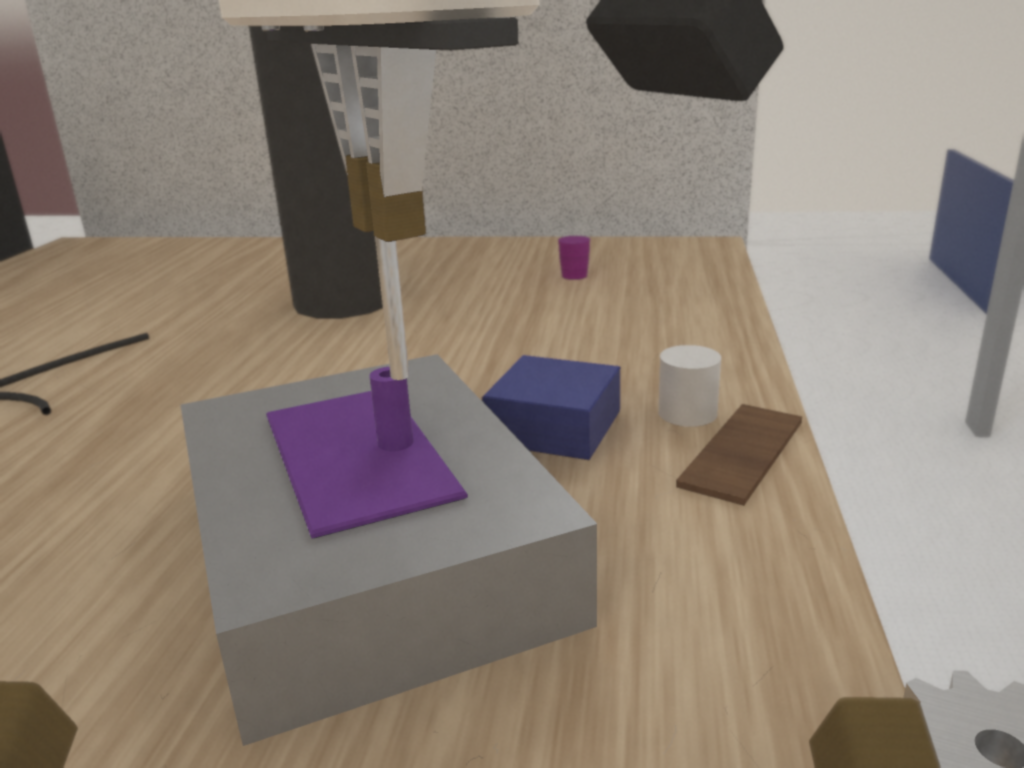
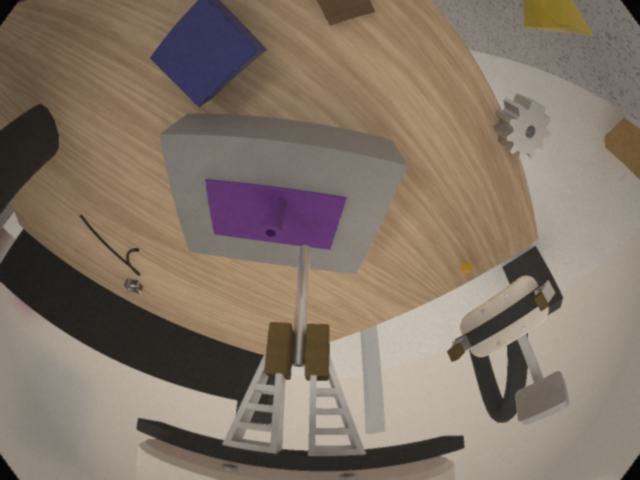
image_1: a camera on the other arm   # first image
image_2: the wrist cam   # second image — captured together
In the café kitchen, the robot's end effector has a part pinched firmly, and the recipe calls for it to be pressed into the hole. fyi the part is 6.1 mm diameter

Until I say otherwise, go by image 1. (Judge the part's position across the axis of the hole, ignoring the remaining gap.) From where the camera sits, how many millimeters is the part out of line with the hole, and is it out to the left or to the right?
4 mm, to the right

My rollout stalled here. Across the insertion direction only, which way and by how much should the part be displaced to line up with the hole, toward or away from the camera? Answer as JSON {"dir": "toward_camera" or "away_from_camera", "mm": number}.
{"dir": "away_from_camera", "mm": 20}

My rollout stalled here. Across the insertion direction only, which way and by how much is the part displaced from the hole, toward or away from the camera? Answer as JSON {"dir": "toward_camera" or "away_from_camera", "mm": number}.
{"dir": "toward_camera", "mm": 20}
